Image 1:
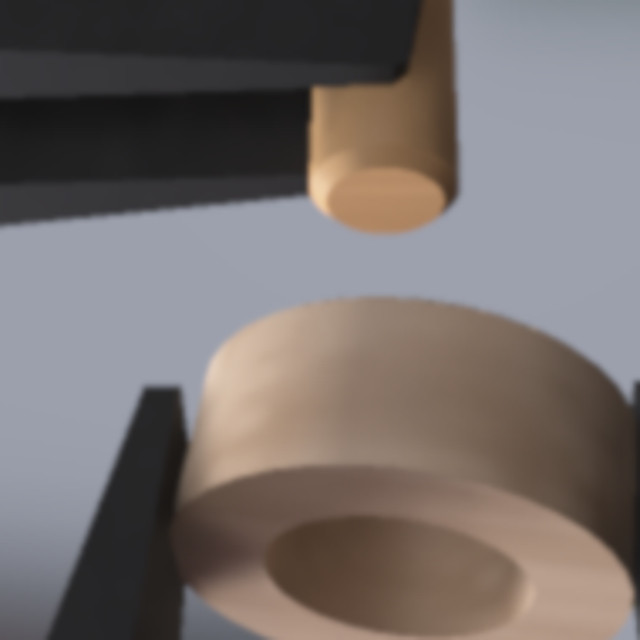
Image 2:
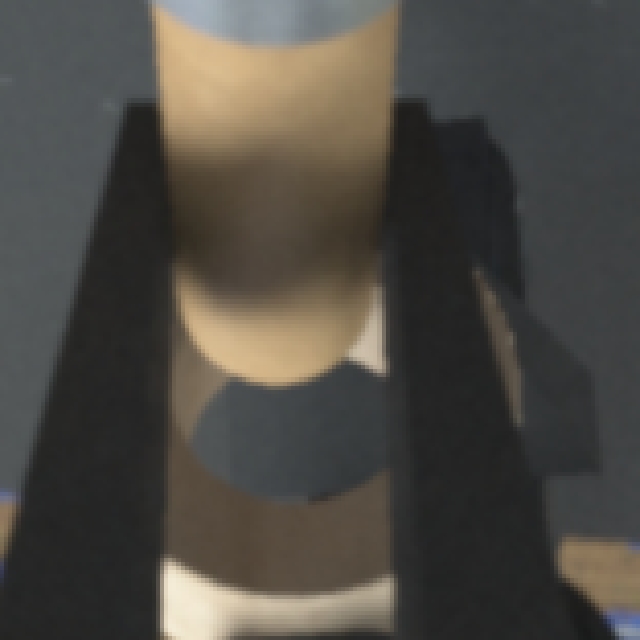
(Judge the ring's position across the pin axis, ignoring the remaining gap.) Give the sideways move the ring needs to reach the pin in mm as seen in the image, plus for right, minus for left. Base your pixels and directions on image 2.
-1.8 mm
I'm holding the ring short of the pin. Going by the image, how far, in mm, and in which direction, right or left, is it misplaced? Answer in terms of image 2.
1.8 mm, right
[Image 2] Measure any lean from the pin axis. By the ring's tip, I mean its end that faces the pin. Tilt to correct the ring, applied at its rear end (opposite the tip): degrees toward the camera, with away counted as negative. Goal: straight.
-7.7°
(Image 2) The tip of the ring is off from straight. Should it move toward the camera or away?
toward
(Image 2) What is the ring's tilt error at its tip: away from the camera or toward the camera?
The tip is off by 7.7° away from the camera.
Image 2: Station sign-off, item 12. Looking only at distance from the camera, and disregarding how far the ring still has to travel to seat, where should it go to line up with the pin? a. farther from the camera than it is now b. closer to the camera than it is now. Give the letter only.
b
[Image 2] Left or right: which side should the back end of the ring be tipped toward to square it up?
Left
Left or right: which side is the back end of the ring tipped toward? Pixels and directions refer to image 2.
Right
